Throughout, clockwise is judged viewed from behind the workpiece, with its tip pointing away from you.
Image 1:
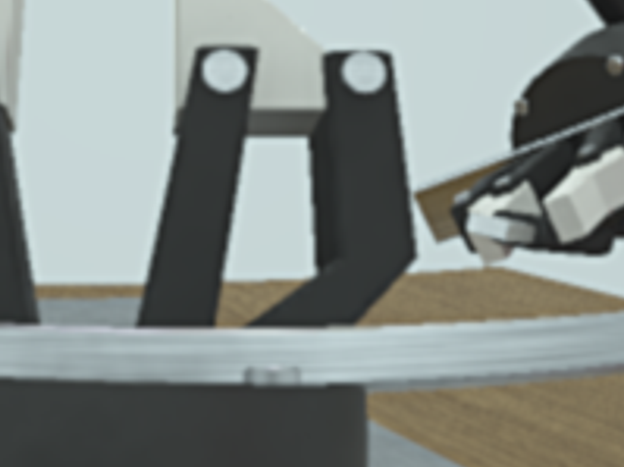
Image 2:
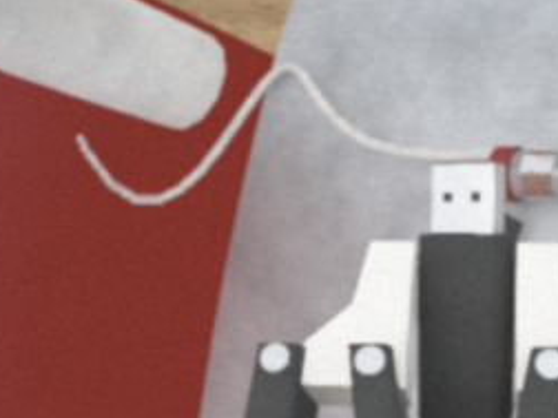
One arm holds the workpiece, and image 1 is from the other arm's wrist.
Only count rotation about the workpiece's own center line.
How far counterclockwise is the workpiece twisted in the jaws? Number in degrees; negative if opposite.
26
